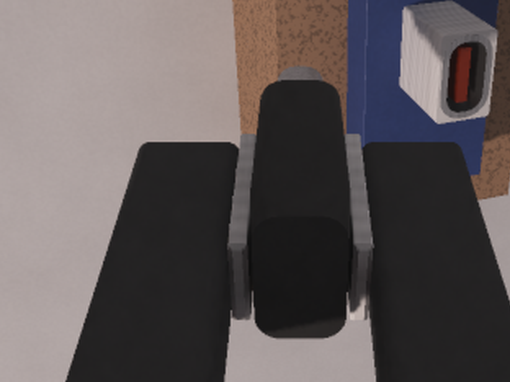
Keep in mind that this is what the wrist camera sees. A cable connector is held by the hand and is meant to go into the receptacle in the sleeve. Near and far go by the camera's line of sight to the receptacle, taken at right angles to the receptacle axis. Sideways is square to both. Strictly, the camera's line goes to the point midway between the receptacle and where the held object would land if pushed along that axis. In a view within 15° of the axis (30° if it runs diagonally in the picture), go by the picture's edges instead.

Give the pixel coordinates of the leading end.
[300, 106]
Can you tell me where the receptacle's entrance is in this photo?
[466, 77]
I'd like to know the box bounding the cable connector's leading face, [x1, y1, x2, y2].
[277, 65, 323, 144]
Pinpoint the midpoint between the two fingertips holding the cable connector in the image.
[300, 168]
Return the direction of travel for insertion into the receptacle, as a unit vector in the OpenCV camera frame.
[-0.28, -0.44, 0.85]
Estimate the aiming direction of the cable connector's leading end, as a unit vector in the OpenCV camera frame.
[0.00, -0.46, 0.89]
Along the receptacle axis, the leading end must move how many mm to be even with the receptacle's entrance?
9.4 mm
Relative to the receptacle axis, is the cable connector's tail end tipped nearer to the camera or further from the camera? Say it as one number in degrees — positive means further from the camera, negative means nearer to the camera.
-11
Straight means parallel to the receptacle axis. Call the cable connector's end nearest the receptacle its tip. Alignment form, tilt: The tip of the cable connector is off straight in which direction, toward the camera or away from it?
The tip is off straight by 11° away from the camera.
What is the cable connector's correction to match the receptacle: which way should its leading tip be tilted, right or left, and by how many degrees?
Left, 12 degrees
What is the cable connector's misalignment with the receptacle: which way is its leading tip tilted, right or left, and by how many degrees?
Right, 12 degrees
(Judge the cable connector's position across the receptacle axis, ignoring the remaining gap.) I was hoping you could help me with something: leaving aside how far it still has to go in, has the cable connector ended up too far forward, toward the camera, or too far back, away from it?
forward
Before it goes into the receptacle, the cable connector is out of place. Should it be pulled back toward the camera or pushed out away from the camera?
Pushed out
